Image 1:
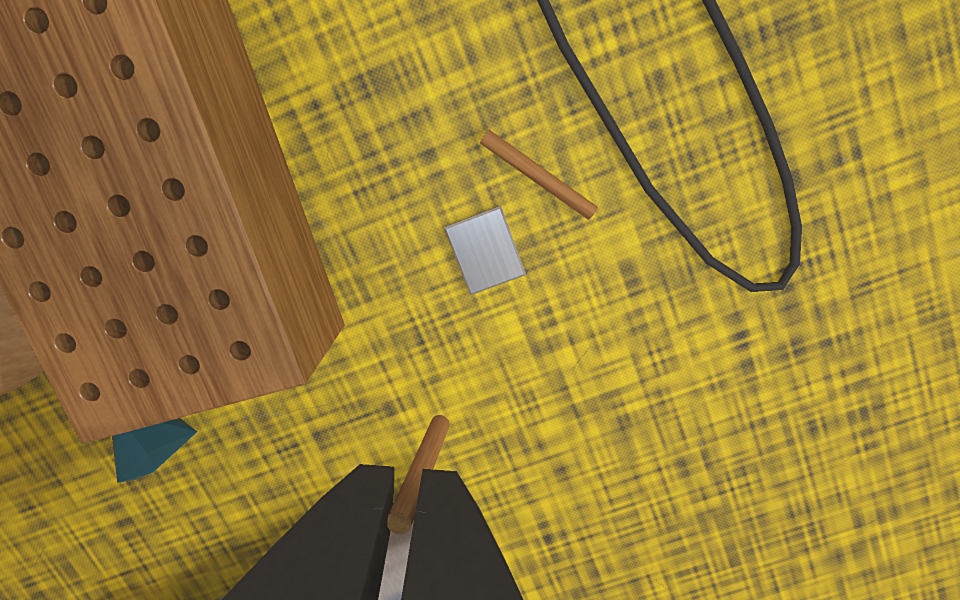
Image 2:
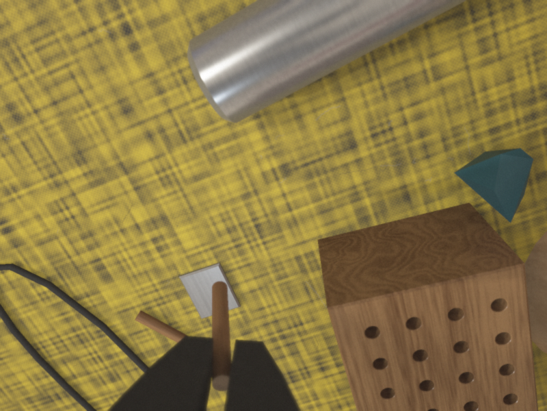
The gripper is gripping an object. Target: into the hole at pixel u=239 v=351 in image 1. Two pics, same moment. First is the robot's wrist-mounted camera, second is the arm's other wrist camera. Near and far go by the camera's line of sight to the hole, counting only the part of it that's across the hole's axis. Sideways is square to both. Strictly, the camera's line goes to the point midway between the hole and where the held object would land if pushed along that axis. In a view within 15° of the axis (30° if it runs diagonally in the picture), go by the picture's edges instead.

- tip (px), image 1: x=440, y=423
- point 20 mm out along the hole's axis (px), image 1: x=196, y=391
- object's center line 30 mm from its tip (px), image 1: x=404, y=508
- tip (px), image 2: x=219, y=287
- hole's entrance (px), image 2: x=372, y=332
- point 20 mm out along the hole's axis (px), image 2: x=386, y=386
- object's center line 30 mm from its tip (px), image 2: x=221, y=369
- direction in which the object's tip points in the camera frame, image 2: [-0.12, -0.40, 0.91]
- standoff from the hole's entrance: 1.9 mm
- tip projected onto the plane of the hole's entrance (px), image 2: x=220, y=283
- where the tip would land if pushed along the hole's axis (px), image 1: x=440, y=419
